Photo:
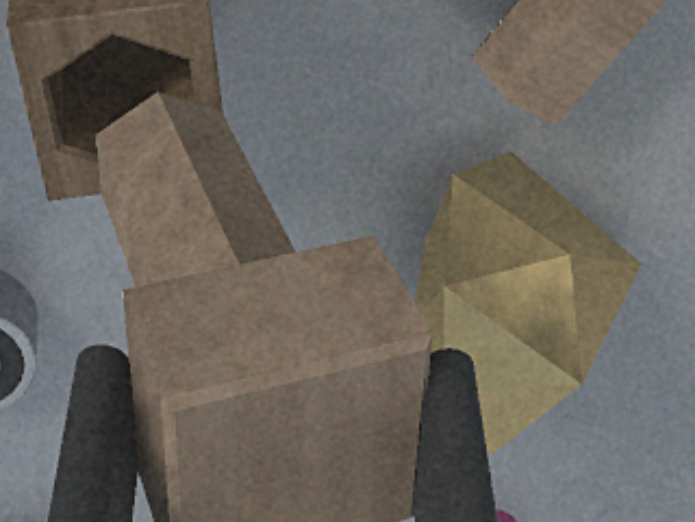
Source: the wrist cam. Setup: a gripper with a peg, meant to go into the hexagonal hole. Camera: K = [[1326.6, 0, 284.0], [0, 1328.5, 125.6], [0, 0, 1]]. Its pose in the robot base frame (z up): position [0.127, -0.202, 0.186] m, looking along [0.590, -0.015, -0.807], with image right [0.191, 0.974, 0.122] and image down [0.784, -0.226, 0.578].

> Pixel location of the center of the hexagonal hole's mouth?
[124, 106]
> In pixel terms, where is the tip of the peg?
[161, 153]
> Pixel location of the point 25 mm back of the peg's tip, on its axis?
[214, 271]
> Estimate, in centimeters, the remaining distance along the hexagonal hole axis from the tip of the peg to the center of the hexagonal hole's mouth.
0.52 cm
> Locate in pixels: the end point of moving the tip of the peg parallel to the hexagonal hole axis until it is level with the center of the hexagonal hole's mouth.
[159, 130]
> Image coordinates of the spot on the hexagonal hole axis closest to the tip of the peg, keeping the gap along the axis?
[125, 128]
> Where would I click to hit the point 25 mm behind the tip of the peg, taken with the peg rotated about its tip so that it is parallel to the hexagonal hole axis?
[171, 278]
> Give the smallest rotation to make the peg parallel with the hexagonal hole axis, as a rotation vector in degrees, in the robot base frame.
[12, -2, 0]
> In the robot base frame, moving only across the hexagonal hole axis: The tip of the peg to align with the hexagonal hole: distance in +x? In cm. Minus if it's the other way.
-0.52
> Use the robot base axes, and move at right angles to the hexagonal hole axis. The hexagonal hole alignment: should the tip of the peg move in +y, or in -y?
-y
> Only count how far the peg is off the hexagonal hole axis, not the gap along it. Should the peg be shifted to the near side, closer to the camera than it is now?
Yes
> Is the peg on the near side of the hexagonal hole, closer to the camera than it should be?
No
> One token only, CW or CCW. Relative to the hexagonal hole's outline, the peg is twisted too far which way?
CW
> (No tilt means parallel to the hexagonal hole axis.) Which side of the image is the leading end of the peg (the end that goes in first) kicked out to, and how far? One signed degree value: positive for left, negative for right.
12°
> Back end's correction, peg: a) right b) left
b
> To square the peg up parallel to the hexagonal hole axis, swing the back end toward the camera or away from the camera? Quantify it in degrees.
0°
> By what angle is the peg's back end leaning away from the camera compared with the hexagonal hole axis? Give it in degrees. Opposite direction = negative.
0
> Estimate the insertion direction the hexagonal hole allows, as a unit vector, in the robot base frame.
[0.00, 0.00, -1.00]
